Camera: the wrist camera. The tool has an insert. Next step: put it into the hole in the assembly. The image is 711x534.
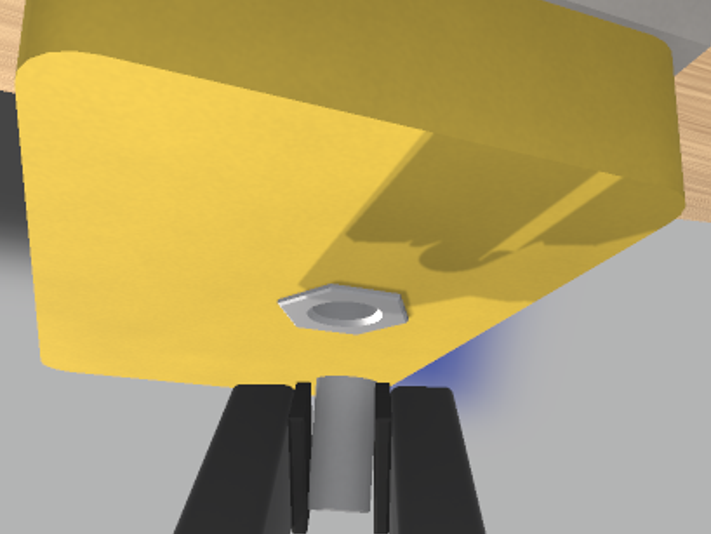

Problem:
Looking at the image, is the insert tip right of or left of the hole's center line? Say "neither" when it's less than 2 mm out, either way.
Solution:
neither

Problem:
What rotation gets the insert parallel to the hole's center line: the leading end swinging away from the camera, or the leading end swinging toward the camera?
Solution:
Away

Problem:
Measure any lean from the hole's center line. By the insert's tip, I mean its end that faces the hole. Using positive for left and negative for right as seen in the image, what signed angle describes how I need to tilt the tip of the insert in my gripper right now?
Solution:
3°

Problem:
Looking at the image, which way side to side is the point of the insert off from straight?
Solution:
Right

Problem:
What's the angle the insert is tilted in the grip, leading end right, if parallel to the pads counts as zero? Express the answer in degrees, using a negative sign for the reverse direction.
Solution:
3
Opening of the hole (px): [344, 314]
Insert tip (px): [346, 381]
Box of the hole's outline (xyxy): [312, 303, 377, 325]
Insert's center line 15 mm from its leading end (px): [340, 474]
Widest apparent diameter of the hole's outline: 65 px
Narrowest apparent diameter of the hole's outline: 21 px
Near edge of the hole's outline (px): [345, 303]
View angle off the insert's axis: 81 degrees
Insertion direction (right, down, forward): [0.01, -0.97, 0.23]
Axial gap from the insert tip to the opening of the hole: 11.5 mm
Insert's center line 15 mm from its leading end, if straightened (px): [345, 473]
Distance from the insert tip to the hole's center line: 0.8 mm
